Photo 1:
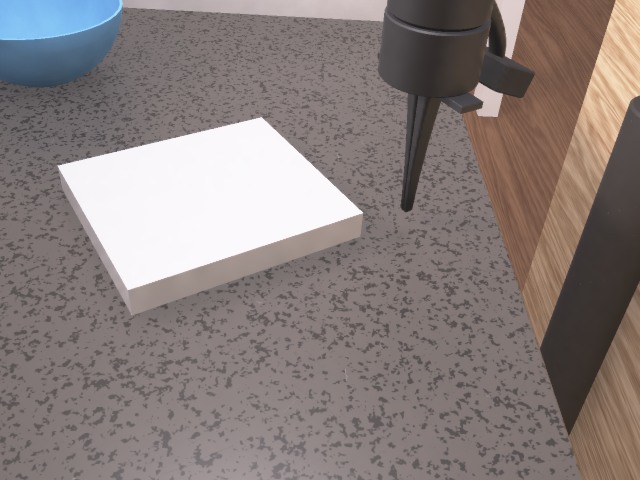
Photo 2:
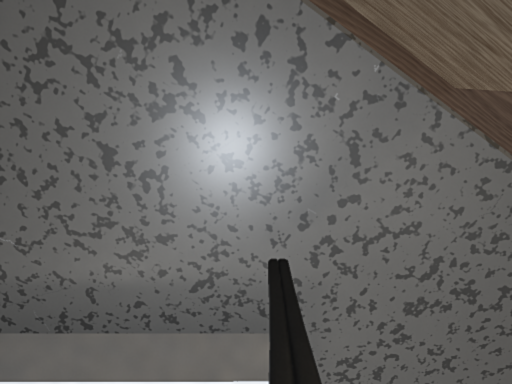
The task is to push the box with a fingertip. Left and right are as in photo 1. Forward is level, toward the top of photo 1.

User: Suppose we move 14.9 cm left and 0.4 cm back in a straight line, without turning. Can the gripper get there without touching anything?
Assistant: No
